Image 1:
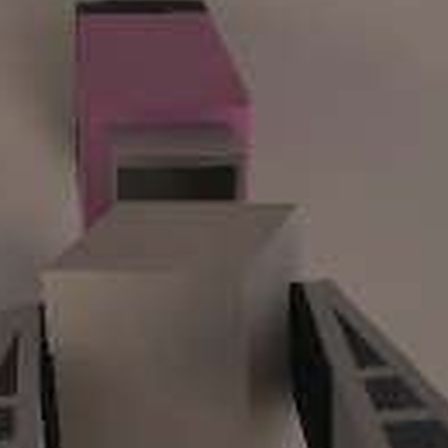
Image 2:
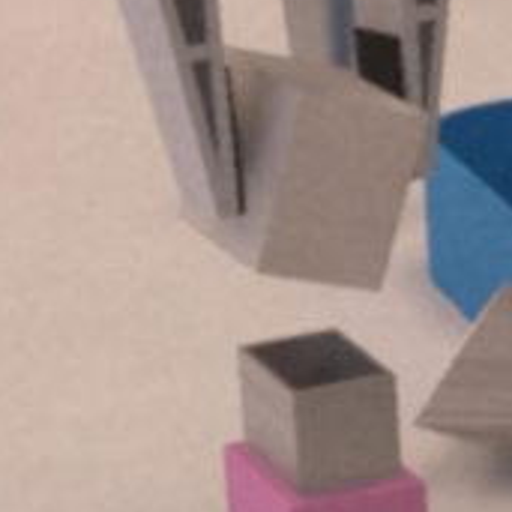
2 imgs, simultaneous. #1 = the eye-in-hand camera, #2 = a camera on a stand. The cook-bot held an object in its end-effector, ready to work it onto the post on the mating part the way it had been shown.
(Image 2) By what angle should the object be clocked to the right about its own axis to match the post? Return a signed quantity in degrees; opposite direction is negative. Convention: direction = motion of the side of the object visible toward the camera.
-4
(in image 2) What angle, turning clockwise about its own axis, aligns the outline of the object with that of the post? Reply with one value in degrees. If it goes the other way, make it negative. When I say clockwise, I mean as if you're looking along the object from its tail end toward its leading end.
4
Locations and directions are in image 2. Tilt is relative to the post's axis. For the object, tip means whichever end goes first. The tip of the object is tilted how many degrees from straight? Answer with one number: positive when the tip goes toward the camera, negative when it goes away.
+6°
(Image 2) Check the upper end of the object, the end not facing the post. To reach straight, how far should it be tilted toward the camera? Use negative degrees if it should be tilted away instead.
6°
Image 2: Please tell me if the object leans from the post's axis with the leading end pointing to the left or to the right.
Left
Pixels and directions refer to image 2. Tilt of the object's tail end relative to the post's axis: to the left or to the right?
Right
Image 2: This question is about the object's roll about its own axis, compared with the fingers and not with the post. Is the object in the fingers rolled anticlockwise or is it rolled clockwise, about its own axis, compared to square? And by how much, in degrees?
0°
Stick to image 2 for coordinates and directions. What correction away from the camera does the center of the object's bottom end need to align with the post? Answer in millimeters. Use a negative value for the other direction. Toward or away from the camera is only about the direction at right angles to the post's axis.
-2.1
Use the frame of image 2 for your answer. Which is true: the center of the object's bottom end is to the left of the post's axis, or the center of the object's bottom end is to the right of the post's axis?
Left
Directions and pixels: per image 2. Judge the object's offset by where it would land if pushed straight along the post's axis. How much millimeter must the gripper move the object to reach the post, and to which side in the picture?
4.2 mm to the right
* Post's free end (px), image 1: (175,251)
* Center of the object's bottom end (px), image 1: (214,322)
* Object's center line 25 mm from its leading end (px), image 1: (151,404)
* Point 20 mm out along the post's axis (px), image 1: (188,308)
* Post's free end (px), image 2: (315,360)
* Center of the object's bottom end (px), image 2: (277,255)
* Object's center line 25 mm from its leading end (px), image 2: (321,85)
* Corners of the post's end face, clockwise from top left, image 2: (236,345), (336,327), (396,374), (292,395)
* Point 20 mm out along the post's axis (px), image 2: (305,226)
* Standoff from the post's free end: 15.4 mm
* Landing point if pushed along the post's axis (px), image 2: (285,357)
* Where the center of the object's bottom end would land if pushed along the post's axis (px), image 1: (202,277)
